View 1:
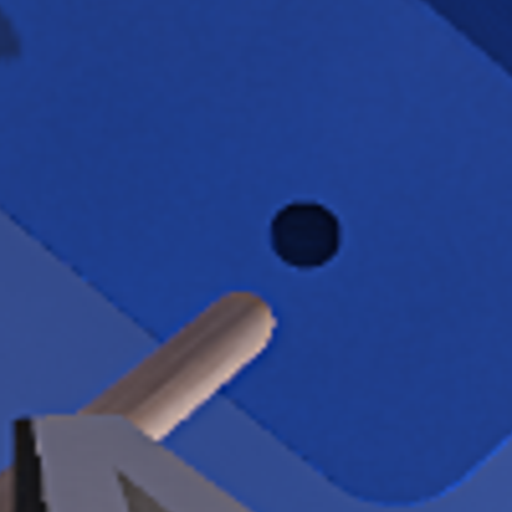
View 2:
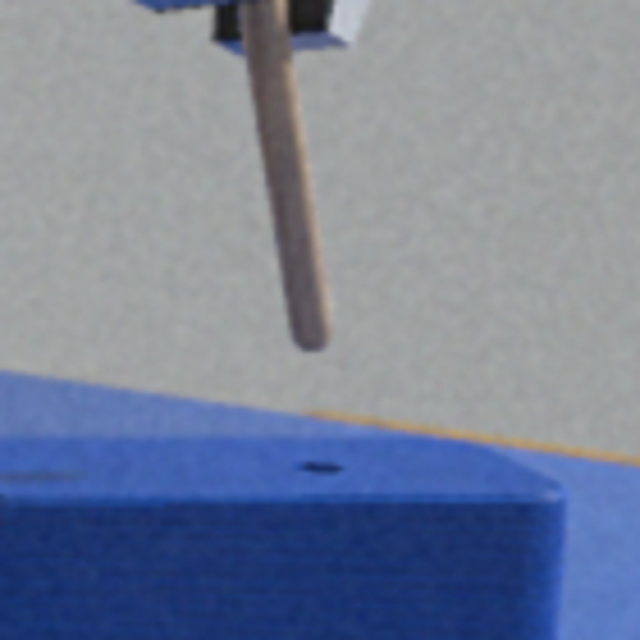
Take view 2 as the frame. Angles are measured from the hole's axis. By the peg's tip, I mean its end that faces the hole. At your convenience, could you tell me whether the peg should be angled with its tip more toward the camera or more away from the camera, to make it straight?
Toward
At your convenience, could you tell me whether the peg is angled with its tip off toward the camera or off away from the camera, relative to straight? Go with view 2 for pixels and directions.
Away
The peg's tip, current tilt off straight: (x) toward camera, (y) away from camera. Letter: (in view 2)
y
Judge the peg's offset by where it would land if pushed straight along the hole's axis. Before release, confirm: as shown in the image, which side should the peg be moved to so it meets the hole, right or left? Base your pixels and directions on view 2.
Right
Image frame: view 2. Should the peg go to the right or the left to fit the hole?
It should go to the right.
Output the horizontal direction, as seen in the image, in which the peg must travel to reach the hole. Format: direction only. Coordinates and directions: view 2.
right
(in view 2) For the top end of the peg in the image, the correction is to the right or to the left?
right
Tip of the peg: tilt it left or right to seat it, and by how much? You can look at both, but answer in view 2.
Left by 11°
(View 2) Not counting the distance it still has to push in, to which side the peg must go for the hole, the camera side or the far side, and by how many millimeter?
To the far side, 2.3 mm.
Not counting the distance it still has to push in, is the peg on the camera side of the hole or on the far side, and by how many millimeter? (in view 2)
On the camera side, 2.3 mm.
